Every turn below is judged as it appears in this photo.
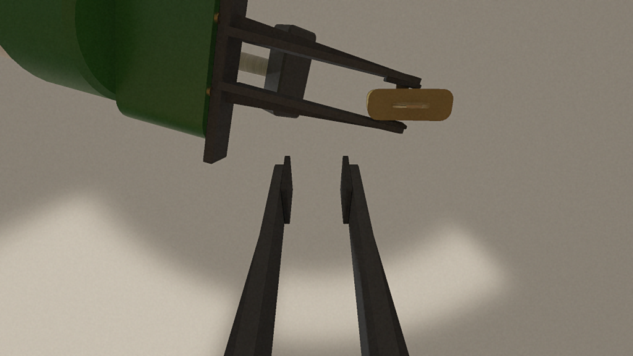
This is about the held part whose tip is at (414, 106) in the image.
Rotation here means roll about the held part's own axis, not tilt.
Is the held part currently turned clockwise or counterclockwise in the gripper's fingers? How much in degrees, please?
13.6° counterclockwise
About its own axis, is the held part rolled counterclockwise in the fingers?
Yes
